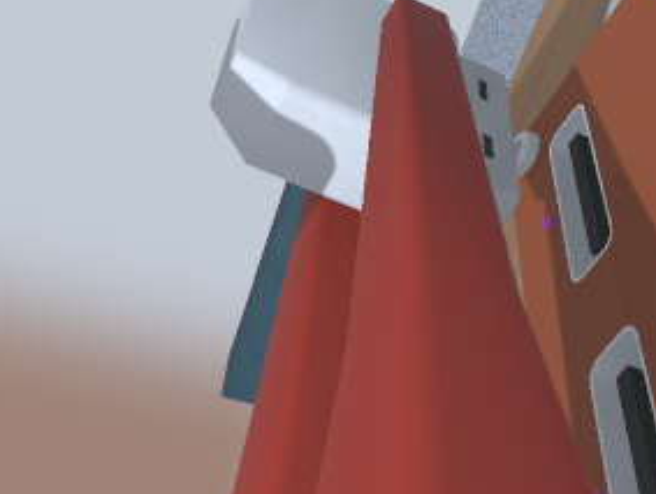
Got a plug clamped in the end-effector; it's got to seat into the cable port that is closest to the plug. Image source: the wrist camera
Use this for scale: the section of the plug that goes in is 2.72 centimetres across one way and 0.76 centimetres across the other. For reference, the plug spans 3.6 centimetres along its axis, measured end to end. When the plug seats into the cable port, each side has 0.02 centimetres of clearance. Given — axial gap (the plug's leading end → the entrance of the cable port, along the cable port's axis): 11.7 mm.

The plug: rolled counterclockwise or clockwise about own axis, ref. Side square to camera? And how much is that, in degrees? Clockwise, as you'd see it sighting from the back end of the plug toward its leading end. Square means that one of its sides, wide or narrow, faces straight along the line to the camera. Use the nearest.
clockwise, 31.8 degrees

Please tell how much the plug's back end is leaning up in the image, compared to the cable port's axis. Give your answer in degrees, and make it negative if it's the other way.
0.0

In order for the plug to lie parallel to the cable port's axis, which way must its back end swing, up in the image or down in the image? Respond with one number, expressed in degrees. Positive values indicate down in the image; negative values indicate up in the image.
0.0
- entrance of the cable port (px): [578, 186]
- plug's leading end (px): [498, 151]
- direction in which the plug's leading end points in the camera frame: [0.89, 0.40, 0.21]
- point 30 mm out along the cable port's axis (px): [367, 94]
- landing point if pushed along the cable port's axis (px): [578, 186]
